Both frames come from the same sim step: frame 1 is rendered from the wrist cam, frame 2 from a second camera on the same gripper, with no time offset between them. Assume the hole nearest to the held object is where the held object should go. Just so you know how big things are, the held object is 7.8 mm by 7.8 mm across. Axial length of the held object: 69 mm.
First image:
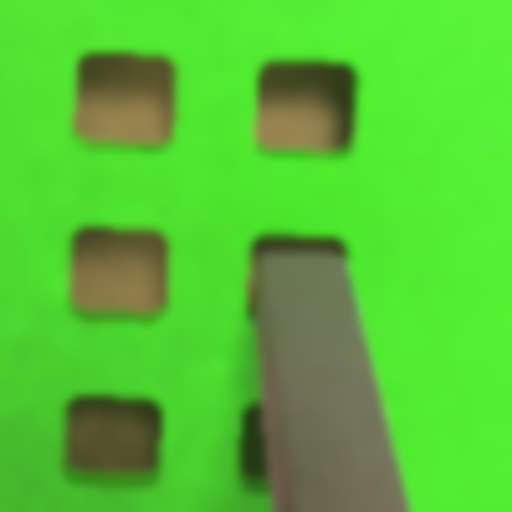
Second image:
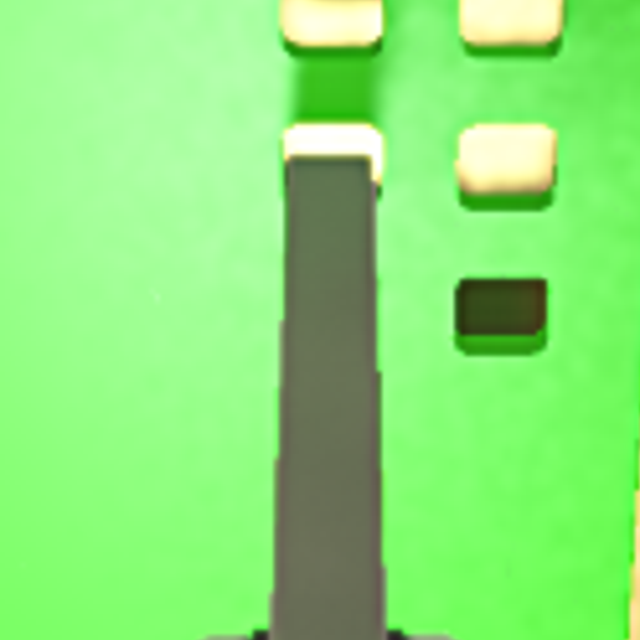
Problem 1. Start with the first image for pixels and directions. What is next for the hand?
It's lined up and straight, so slide it straight in.
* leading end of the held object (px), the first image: (301, 296)
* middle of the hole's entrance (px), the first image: (297, 282)
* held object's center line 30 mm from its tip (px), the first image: (328, 456)
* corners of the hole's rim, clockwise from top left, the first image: (249, 232), (350, 236), (345, 332), (244, 328)
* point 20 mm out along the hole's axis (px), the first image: (313, 377)
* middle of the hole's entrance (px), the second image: (331, 169)
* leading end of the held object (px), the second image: (330, 190)
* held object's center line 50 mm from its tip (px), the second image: (328, 599)
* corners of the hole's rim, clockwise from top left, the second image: (281, 127), (382, 127), (380, 212), (282, 212)
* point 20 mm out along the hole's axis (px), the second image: (331, 304)
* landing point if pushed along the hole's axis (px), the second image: (330, 169)
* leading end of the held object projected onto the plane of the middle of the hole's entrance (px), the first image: (298, 282)
